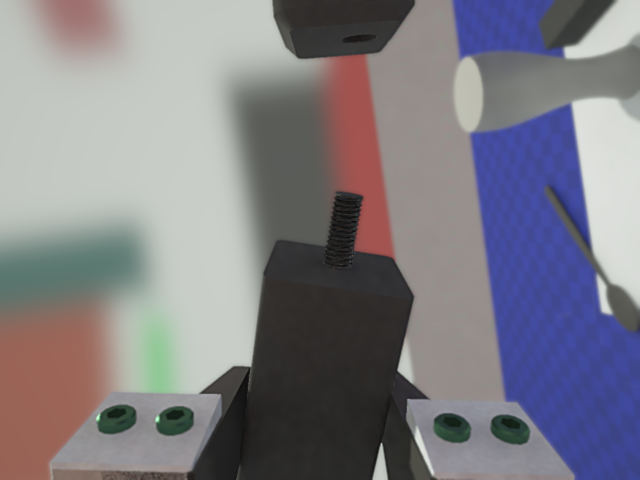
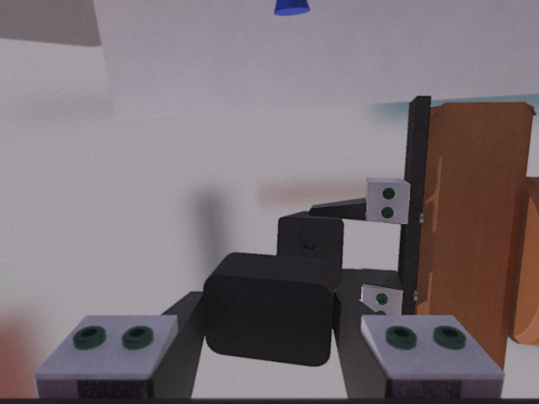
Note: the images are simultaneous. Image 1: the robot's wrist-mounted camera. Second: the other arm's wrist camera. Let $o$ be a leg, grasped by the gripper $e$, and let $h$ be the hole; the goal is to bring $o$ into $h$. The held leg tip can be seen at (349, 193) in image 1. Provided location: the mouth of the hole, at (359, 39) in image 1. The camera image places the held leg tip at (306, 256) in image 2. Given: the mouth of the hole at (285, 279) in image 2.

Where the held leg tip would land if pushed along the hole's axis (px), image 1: (339, 36)
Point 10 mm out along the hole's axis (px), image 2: (290, 265)
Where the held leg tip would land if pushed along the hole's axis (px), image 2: (296, 291)

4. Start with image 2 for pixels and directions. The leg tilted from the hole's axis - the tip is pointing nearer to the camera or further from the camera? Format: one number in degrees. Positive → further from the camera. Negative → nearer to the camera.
-13

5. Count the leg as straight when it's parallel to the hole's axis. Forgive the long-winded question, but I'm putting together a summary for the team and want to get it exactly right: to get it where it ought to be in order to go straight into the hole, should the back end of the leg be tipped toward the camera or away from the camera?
Toward
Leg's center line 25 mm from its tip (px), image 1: (328, 314)

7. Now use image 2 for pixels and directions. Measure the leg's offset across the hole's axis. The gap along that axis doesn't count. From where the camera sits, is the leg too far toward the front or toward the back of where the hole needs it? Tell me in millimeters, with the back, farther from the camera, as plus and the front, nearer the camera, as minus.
+2.7 mm

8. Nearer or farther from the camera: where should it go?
nearer
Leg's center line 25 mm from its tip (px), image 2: (310, 247)
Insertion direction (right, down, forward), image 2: [-0.20, 0.23, -0.95]
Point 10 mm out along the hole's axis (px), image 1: (362, 95)
